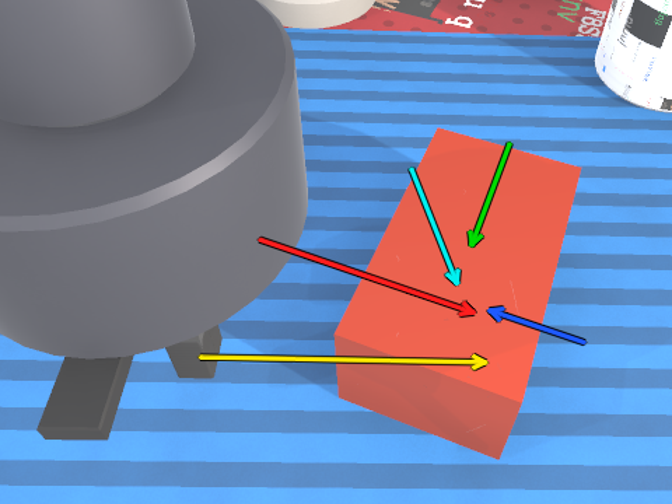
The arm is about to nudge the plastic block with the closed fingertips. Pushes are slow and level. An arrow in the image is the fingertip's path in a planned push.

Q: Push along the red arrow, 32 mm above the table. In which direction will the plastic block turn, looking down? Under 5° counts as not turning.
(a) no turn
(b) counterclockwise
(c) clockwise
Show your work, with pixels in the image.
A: The push goes from (260, 239) to (473, 312).
In the image, it goes mostly right.
The center of mass is at (465, 277). Projected to the push's height, it's at (467, 266).
The push's line passes below the center of mass.
Pushing right, below the center of mass, turns it counterclockwise.
Answer: b
